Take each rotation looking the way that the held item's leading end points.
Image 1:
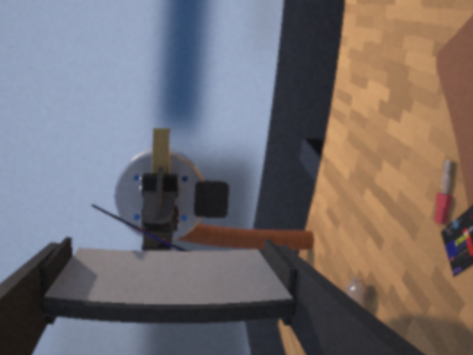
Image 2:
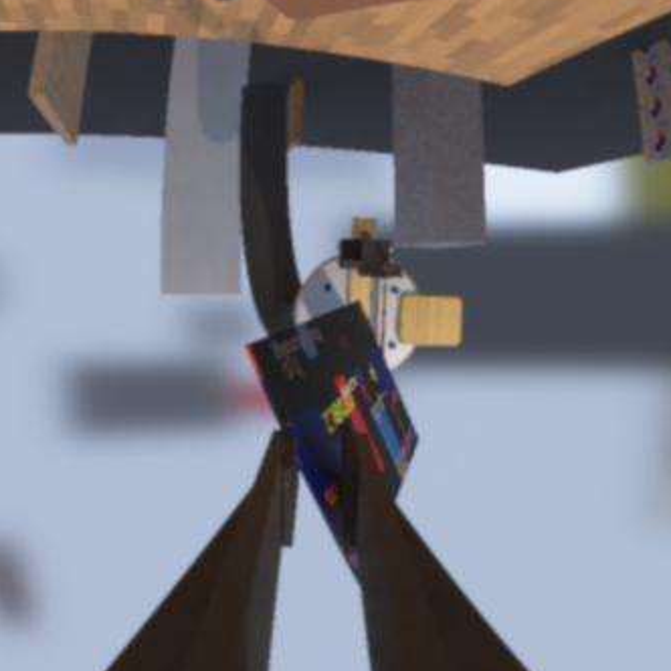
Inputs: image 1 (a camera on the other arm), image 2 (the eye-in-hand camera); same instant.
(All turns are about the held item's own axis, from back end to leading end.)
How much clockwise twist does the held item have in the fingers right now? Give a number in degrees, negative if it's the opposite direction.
-26
